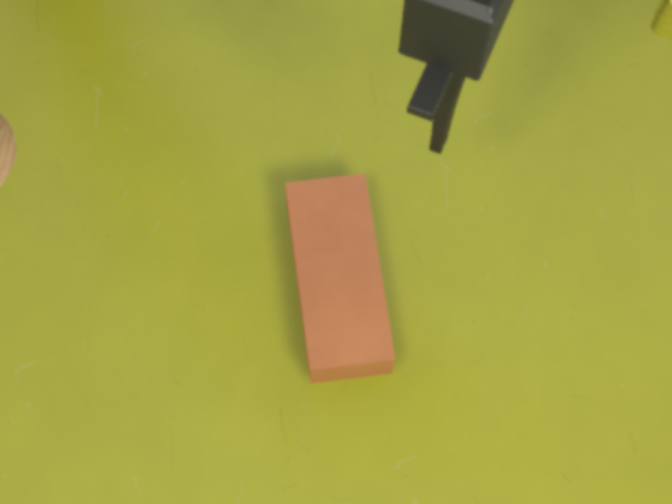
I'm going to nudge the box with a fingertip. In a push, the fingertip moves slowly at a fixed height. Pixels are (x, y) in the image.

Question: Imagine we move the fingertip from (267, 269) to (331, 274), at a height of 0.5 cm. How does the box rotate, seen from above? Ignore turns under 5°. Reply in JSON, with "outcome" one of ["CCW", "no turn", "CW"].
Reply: {"outcome": "CW"}
